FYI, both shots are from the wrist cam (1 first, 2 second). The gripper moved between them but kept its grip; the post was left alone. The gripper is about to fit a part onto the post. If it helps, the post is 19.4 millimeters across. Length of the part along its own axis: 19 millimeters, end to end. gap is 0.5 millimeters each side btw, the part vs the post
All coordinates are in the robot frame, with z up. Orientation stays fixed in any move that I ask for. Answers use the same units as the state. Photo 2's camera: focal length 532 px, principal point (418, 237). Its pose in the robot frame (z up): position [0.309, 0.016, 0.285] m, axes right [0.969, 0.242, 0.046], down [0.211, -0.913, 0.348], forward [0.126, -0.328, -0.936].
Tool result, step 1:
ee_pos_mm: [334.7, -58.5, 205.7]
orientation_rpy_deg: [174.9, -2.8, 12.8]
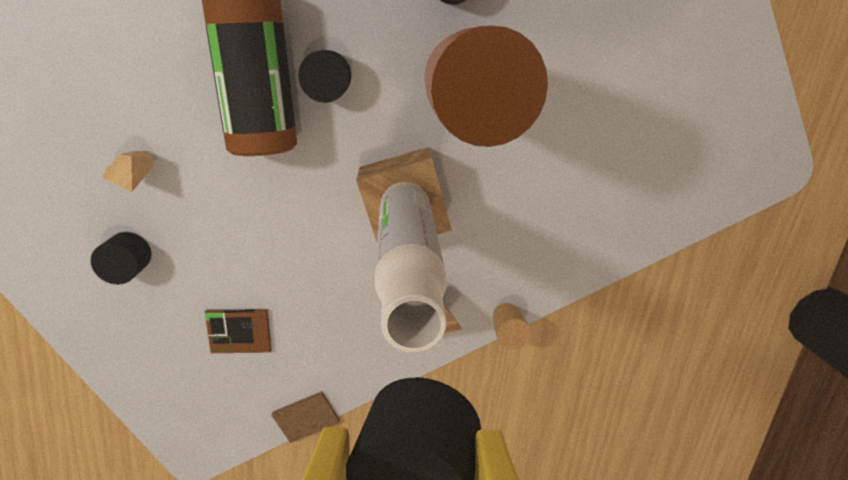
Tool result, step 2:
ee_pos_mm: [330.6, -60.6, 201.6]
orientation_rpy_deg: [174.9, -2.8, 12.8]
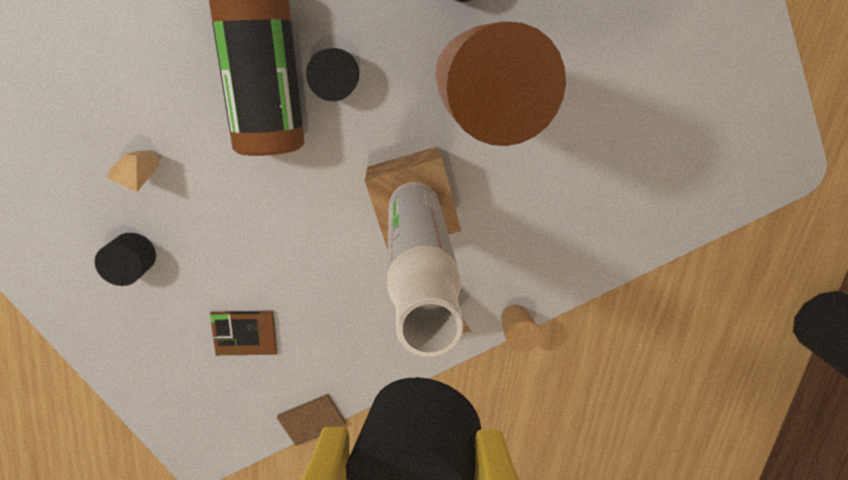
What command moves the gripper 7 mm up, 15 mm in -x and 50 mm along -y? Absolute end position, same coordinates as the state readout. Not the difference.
[315.6, -110.6, 208.6]
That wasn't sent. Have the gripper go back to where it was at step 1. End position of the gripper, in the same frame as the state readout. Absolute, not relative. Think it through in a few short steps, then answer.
Now at [330.6, -60.6, 201.6]
Move by [4.1, 2.1, 4.1]
x: 330.6 + 4.1 = 334.7
y: -60.6 + 2.1 = -58.5
z: 201.6 + 4.1 = 205.7
Answer: [334.7, -58.5, 205.7]
